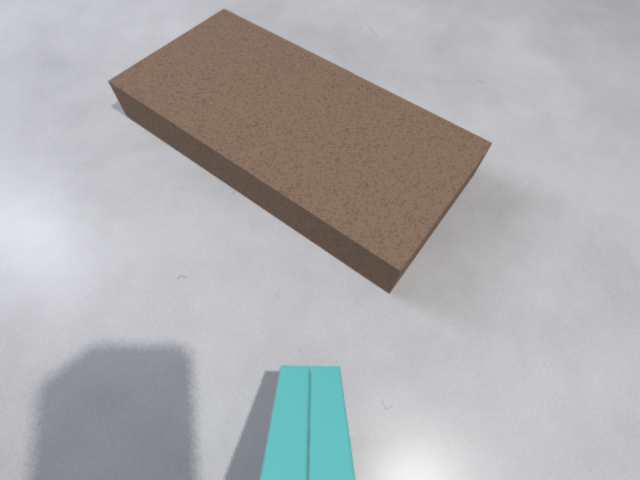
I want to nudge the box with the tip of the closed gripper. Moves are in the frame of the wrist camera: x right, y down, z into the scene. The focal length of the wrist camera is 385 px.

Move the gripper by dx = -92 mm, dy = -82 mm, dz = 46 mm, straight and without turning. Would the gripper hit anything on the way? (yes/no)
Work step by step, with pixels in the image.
Path of the gripper's tip: (309, 387) to (94, 150)
Height above the table: 15 mm to 13 mm
Nothing is in the way.
Answer: no
